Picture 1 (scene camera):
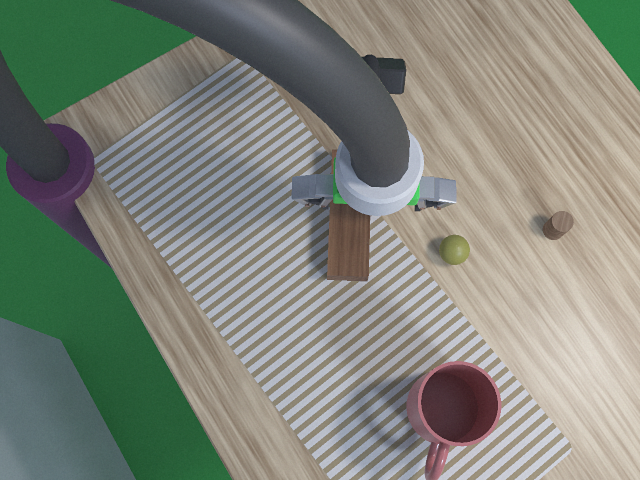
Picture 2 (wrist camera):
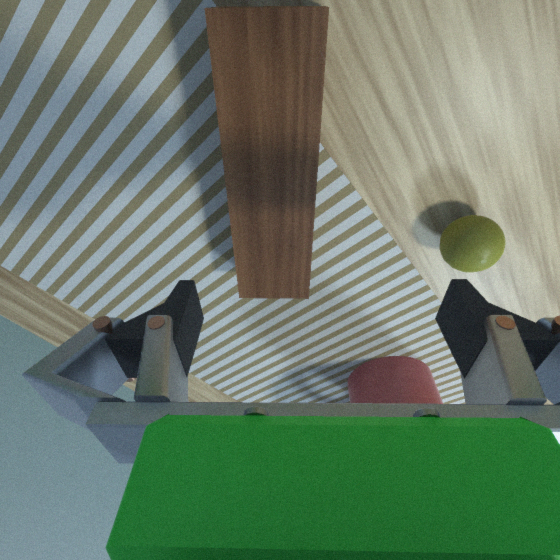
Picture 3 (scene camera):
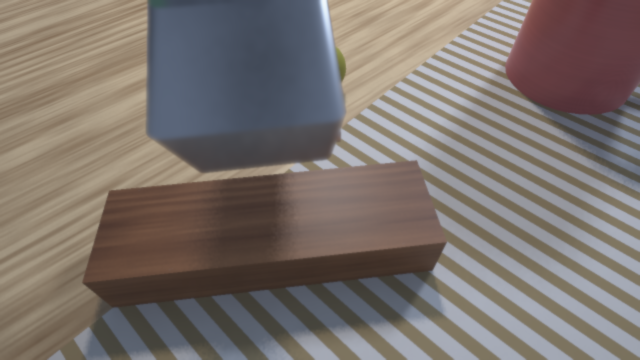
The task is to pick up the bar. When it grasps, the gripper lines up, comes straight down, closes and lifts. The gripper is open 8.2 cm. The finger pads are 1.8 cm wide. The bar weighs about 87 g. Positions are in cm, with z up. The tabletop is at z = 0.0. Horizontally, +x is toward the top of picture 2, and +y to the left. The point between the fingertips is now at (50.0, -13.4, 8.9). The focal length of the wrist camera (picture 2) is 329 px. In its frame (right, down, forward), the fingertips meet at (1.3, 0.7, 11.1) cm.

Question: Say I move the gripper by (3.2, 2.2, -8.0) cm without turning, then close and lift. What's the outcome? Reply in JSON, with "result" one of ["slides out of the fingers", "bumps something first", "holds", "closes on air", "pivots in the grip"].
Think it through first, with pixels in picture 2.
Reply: Open fingertips: (176, 131) and (353, 128)
Their height above the table: 1.0 cm
Way in: clear.
The fingers overlap it by 1.5 cm from their tips.
Width at the pads: 4.2 cm
Once gripped, the pads press on it head-on.
Weight: about 87 g
Center of mass: (272, 182), 2.4 cm horizontally from the middle of where it's gripped
The pads can hold that.
Answer: {"result": "holds"}
